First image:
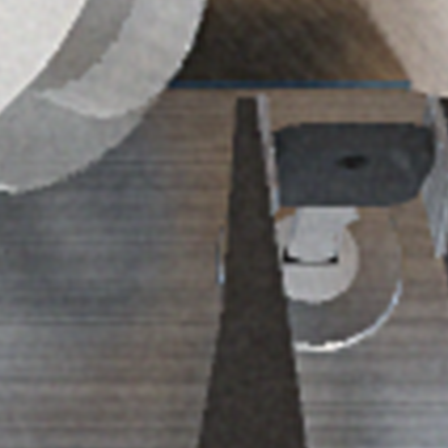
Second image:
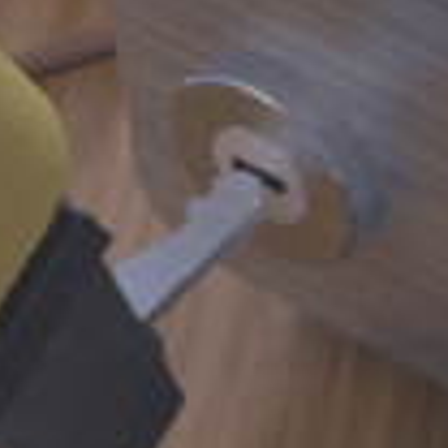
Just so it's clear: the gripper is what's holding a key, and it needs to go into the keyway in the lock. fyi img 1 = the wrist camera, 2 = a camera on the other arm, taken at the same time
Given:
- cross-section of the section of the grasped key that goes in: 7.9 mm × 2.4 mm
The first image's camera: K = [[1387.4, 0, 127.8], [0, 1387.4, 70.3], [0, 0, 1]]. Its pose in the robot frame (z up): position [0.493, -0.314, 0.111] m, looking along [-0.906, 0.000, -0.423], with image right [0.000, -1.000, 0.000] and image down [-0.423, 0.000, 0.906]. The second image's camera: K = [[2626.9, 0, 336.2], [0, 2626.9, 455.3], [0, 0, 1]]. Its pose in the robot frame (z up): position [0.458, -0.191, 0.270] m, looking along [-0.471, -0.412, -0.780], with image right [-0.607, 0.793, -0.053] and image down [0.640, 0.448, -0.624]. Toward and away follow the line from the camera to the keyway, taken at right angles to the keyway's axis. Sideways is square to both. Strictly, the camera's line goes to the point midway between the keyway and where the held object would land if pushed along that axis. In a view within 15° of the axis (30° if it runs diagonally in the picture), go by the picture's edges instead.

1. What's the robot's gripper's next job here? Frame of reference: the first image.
It's lined up and straight, so slide it straight in.
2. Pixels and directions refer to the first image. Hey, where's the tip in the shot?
[312, 253]
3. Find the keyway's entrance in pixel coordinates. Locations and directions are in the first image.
[310, 255]
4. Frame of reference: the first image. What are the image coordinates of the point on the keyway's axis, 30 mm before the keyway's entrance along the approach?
[338, 185]
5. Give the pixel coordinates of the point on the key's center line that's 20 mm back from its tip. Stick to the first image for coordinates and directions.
[330, 207]
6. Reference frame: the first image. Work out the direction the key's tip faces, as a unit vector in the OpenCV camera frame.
[0.00, 0.43, 0.90]
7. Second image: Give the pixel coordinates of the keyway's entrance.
[259, 175]
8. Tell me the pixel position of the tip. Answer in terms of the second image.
[252, 181]
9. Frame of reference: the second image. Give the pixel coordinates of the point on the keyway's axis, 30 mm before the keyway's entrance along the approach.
[94, 332]
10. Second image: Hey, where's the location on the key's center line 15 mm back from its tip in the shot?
[171, 258]
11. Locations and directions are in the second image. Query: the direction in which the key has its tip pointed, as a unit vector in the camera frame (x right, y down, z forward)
[0.60, -0.64, 0.47]
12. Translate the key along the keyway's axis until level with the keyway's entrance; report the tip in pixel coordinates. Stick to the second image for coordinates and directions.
[259, 175]
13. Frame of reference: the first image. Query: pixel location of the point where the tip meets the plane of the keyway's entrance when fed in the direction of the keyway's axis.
[311, 256]
